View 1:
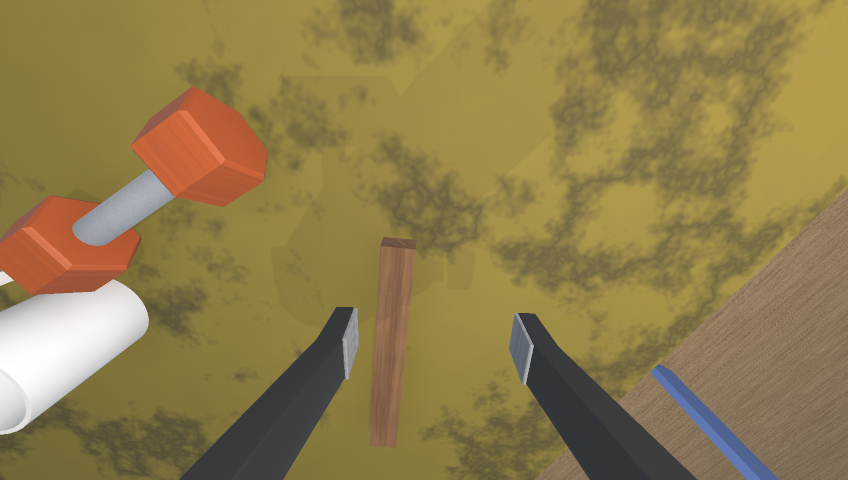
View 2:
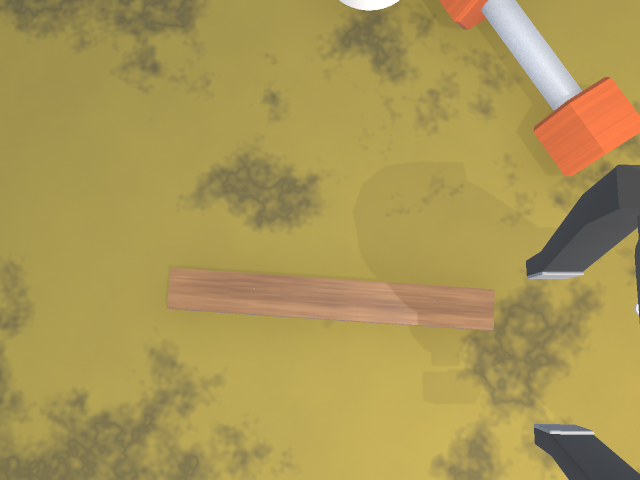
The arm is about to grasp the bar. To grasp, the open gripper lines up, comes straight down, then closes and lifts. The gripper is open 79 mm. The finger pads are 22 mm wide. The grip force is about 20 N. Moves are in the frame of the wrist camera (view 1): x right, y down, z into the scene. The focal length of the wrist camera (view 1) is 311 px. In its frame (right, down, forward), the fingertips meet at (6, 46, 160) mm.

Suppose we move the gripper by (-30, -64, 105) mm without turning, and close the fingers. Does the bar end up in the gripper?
No.

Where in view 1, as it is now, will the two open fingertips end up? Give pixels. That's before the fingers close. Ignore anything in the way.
(349, 217) and (441, 220)

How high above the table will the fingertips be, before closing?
9 mm
